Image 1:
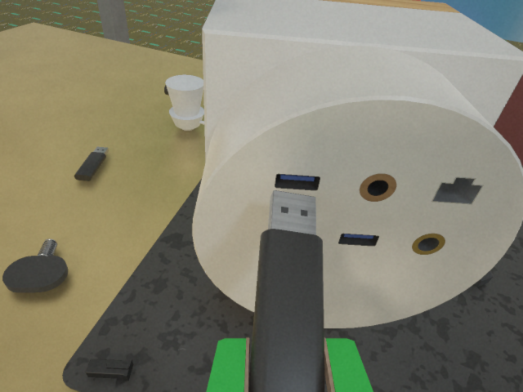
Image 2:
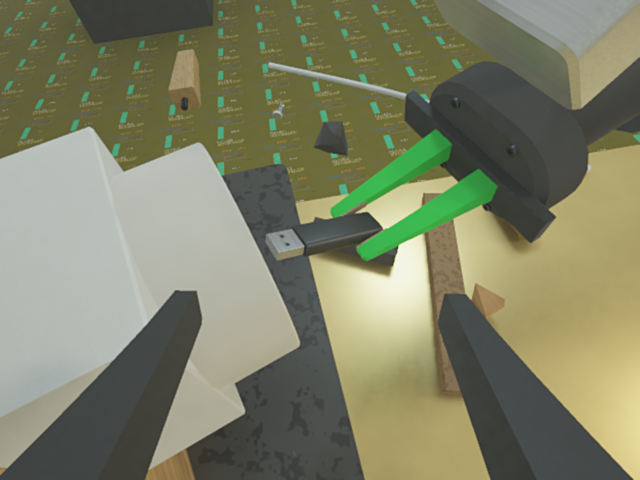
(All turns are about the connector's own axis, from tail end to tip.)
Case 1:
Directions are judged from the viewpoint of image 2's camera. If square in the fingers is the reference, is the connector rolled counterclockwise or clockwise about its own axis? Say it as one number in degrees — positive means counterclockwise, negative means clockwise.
11.0
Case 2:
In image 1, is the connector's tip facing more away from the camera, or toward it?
away
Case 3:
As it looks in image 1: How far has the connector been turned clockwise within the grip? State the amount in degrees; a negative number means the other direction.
11.0
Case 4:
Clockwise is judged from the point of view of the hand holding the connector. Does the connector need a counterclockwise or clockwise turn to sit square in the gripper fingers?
counterclockwise
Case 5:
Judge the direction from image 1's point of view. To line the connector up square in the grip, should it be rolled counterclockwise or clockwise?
counterclockwise
